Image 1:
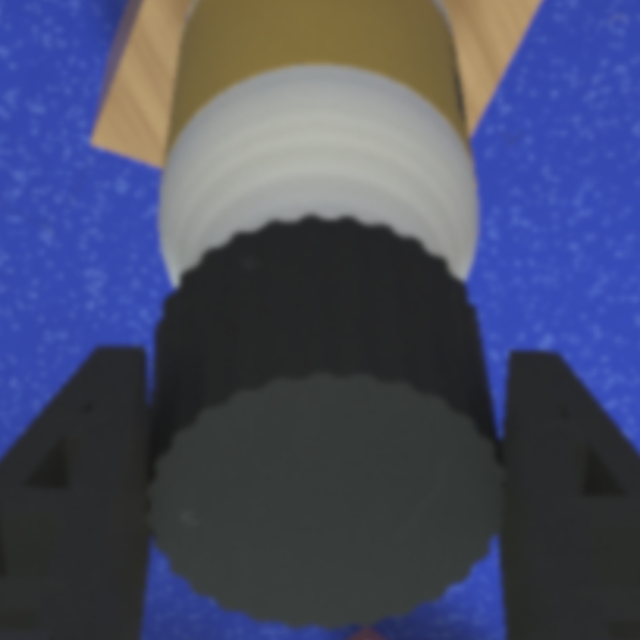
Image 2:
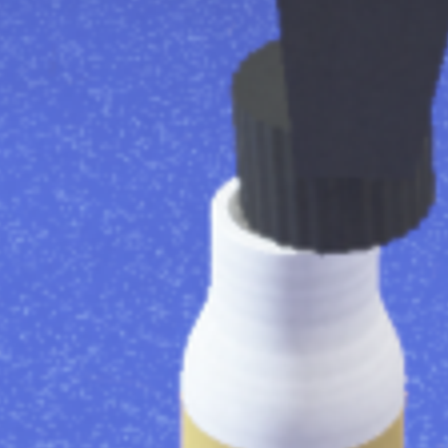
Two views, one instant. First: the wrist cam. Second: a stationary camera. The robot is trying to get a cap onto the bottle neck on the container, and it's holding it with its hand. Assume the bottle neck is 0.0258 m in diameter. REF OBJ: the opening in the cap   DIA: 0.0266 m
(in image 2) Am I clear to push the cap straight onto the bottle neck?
No. Swing the cap's rear end 4° right and 2° to the far side, pivoting on its leading end. Shift the cap 6.4 mm left. Then guide it straight on.
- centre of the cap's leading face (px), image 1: (317, 346)
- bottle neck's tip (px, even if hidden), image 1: (319, 392)
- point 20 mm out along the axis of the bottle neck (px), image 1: (319, 533)
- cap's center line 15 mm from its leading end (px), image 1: (323, 457)
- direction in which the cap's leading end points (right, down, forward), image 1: [-0.02, -0.64, 0.77]
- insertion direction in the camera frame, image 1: [0.02, -0.59, 0.81]
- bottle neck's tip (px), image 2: (295, 206)
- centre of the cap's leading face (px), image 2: (337, 198)
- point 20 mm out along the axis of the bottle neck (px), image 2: (296, 92)
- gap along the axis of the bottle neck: 1.3 mm
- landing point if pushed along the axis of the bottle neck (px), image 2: (337, 205)
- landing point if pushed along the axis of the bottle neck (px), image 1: (317, 338)
